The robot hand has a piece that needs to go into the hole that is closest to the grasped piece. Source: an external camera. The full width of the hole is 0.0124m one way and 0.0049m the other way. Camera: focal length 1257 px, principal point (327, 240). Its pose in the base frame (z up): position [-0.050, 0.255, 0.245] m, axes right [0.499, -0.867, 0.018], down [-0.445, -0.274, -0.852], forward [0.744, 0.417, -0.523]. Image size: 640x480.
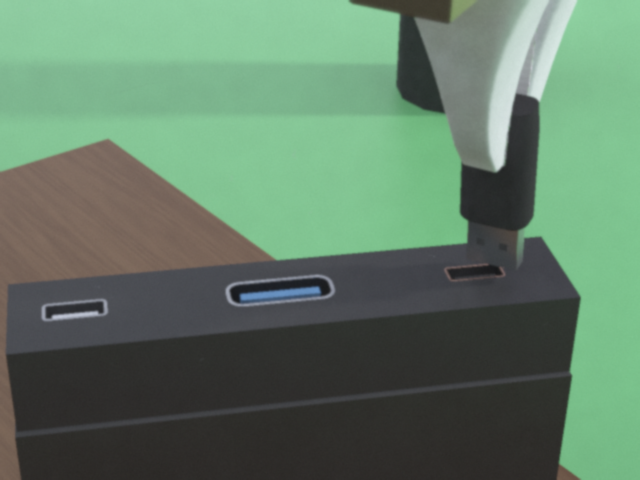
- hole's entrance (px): (474, 272)
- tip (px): (494, 260)
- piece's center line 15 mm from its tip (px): (497, 204)
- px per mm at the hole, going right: 4.4
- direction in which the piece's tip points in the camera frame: [0.03, 0.83, 0.55]
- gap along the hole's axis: 3 mm
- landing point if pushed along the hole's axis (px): (493, 271)
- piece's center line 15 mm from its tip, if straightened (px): (500, 202)
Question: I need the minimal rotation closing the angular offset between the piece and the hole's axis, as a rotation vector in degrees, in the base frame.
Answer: [1, 3, 0]
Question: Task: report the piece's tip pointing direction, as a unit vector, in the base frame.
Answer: [0.06, -0.03, -1.00]
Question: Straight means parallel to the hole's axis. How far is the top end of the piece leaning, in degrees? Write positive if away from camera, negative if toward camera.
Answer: -3°
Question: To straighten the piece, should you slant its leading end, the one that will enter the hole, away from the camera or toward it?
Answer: toward
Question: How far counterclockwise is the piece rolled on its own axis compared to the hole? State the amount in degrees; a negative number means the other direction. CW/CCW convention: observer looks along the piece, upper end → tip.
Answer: -38
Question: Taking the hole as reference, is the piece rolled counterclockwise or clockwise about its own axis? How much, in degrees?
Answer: 38° clockwise
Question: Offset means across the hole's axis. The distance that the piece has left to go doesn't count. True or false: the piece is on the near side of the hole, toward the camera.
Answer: False
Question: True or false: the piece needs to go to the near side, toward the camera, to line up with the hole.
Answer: True
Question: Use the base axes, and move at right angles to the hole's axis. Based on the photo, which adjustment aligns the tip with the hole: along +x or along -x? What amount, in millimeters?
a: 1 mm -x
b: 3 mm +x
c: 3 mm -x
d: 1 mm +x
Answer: c
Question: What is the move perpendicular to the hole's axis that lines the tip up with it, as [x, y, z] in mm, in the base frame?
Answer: [-2.5, 3.4, 0.0]
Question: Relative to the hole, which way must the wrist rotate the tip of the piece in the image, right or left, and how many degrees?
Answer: Left, 3 degrees
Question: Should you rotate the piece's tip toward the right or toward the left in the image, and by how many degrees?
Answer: Toward the left, 3°
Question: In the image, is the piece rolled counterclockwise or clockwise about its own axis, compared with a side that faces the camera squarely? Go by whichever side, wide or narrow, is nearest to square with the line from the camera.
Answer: clockwise
